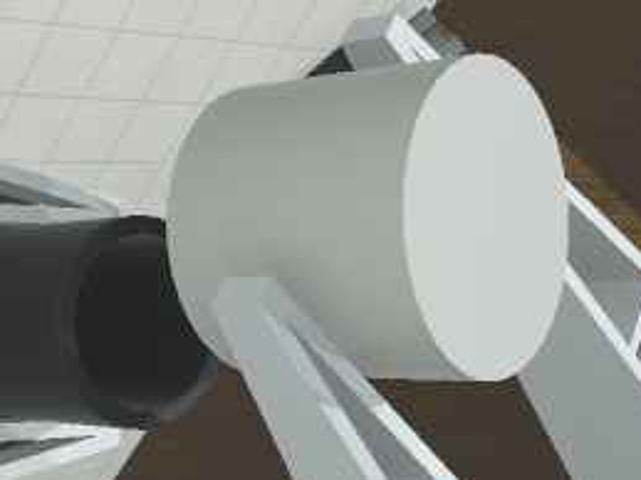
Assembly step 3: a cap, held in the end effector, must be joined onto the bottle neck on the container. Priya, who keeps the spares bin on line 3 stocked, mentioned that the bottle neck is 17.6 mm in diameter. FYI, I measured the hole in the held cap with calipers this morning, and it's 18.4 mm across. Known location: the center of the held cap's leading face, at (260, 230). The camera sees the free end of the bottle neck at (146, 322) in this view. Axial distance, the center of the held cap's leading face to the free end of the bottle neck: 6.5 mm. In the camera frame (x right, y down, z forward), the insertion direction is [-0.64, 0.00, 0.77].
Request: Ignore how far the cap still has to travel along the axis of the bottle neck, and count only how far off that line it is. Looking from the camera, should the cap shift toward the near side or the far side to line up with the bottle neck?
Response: Near side
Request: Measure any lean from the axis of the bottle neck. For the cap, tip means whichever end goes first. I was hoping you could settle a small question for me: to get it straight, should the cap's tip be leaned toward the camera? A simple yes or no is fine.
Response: No
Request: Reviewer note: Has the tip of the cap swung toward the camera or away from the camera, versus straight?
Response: The tip has swung 9° toward the camera.
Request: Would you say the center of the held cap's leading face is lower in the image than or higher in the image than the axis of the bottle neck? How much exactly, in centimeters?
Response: 0.71 cm higher
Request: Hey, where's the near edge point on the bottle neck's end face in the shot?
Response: (57, 328)
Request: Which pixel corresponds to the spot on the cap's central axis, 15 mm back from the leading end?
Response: (419, 222)
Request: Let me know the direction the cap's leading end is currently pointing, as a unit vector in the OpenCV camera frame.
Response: [-0.75, 0.00, 0.66]
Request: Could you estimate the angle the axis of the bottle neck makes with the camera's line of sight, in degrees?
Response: 38
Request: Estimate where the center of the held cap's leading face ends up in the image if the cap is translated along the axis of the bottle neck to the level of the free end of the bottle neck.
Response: (208, 234)
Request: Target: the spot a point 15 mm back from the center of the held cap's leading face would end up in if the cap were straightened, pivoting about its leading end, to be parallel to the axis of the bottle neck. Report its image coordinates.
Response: (399, 220)
